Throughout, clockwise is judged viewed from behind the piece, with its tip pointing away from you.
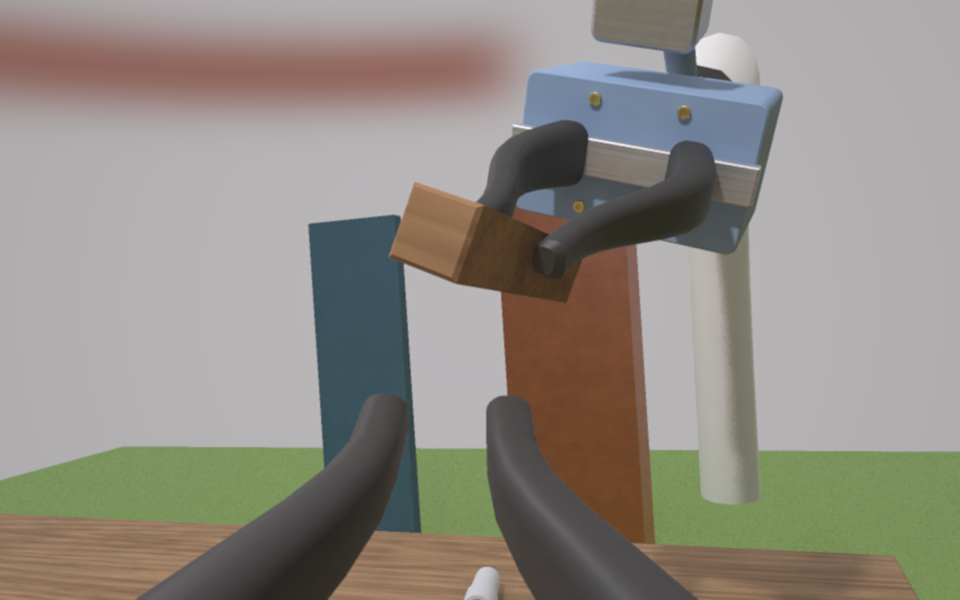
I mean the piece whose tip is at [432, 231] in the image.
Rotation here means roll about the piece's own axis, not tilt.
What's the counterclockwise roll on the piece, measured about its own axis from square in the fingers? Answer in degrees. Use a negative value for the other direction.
5.8
